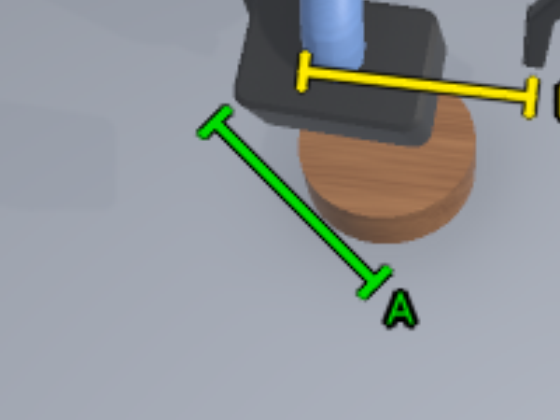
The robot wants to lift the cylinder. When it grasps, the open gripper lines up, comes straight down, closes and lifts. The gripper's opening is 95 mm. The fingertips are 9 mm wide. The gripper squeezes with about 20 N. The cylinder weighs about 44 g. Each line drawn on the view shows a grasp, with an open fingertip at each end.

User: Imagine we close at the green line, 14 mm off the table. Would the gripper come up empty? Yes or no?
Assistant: Yes
